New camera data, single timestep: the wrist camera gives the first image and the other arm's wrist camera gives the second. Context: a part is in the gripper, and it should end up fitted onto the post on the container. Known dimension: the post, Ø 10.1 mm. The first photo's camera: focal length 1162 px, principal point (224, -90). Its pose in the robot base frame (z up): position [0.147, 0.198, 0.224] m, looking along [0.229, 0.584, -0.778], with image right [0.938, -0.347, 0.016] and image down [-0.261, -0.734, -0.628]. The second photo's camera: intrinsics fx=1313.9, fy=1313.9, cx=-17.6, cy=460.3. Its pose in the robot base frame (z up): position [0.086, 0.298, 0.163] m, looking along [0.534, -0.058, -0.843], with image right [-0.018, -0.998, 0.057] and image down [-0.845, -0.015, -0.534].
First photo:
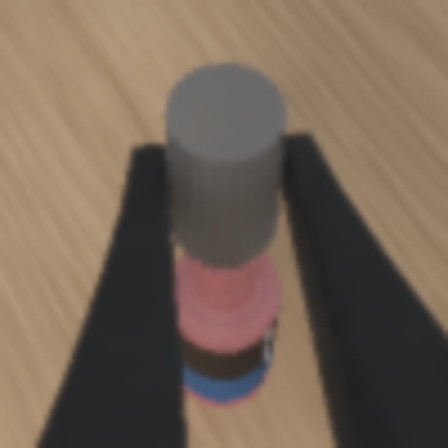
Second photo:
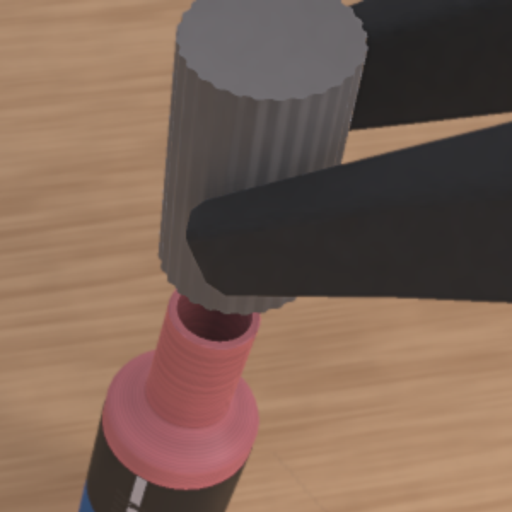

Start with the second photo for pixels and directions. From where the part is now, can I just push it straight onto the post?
Not yet. Swing the part's back end 7° right, pivoting on its lower end. Shift the part 0.6 mm away from the camera. Then guide it straight on.
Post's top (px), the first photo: (226, 243)
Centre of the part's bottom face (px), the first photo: (223, 218)
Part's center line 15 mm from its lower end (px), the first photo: (224, 160)
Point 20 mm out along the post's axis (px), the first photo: (229, 185)
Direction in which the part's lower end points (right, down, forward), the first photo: [-0.01, 0.71, 0.70]
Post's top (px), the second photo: (214, 311)
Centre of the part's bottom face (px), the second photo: (237, 254)
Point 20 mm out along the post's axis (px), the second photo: (258, 179)
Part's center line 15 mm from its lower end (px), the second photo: (254, 142)
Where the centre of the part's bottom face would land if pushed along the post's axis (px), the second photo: (217, 316)
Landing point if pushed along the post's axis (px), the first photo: (222, 245)
